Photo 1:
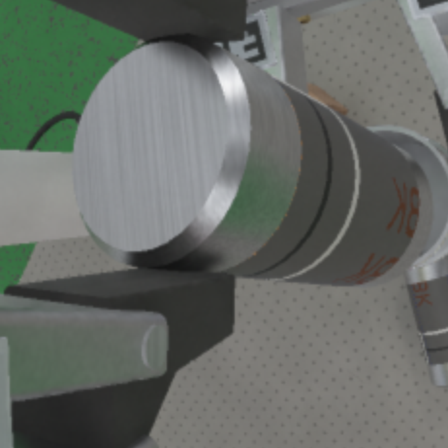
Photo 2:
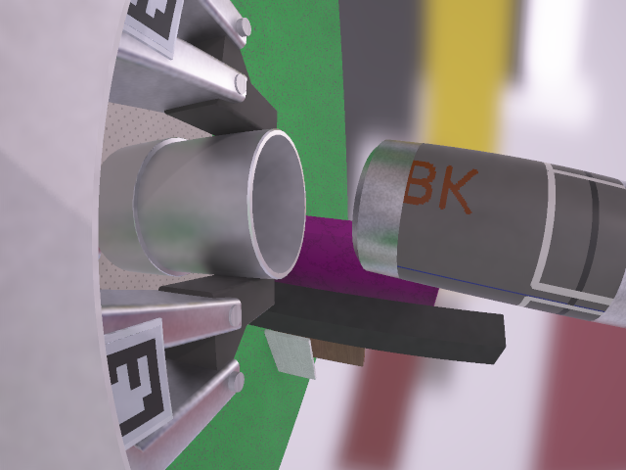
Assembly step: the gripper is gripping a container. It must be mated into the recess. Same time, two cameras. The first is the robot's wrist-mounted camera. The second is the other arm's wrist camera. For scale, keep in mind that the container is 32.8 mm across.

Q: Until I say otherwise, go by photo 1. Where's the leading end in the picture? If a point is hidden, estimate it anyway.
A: (367, 214)
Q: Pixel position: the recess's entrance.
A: (382, 199)
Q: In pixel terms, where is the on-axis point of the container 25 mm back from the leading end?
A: (312, 197)
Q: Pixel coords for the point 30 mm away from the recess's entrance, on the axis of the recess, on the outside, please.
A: (355, 196)
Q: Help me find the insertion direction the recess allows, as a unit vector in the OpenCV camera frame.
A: [0.31, 0.00, 0.95]
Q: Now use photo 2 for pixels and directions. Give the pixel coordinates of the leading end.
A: (374, 204)
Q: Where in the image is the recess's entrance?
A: (283, 203)
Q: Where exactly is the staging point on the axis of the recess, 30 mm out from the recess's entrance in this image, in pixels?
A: (403, 202)
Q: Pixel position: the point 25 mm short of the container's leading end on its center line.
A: (474, 222)
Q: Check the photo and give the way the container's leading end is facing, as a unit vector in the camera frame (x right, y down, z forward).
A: [-0.87, -0.19, 0.45]
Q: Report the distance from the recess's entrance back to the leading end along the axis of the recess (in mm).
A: 22.6 mm
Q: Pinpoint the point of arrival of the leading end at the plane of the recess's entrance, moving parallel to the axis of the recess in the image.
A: (288, 205)
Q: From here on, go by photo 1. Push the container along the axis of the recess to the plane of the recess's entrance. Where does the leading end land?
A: (386, 214)
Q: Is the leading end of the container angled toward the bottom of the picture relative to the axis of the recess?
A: yes
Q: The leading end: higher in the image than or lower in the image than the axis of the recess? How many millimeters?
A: lower, 3.8 mm
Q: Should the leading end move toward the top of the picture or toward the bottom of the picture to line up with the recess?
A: up
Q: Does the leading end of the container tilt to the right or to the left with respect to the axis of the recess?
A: right
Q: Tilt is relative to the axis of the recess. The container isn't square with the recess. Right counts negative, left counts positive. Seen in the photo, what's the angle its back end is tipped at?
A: 12.2°
